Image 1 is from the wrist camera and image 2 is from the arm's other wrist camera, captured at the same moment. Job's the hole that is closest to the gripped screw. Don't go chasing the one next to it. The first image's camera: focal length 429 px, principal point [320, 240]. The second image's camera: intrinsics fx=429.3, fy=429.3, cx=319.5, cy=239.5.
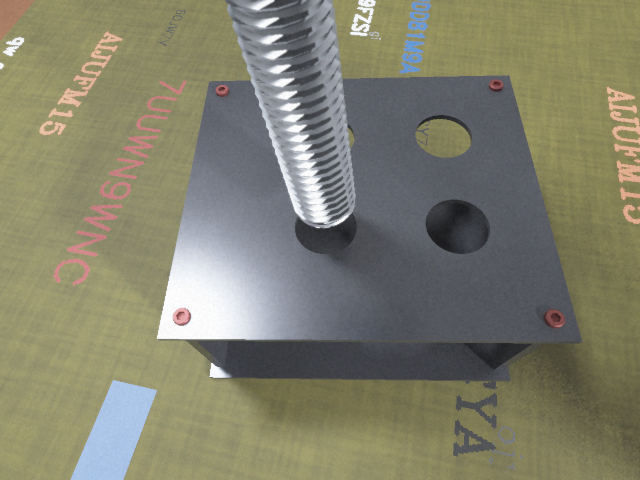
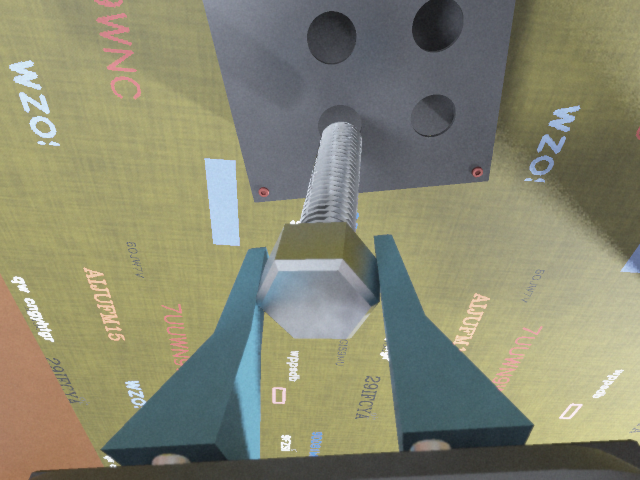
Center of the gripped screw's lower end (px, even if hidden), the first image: [325, 203]
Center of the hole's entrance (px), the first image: [325, 226]
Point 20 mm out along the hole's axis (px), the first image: [323, 184]
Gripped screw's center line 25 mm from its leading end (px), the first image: [309, 134]
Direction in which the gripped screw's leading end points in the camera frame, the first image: [0.14, 0.49, 0.86]
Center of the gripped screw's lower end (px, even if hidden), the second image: [341, 140]
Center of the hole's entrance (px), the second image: [339, 126]
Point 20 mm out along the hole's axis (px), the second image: [341, 149]
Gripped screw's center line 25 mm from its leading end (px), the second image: [336, 173]
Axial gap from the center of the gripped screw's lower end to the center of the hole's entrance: 12.1 mm
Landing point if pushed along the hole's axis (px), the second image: [340, 126]
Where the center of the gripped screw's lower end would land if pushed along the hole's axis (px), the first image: [326, 227]

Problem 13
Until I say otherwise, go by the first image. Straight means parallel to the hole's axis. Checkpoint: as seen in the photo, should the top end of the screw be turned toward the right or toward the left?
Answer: right

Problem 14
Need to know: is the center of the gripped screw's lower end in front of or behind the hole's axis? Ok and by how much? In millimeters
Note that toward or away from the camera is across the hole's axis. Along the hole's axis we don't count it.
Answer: 0.3 mm in front

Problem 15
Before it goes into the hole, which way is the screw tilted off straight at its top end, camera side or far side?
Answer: Far side

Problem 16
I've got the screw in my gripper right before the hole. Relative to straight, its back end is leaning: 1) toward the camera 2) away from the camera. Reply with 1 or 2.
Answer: 2

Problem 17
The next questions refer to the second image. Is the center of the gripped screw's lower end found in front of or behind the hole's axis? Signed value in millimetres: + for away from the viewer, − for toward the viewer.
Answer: +0.3

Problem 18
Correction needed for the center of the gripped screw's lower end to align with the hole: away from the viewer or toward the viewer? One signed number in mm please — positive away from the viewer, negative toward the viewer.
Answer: -0.3
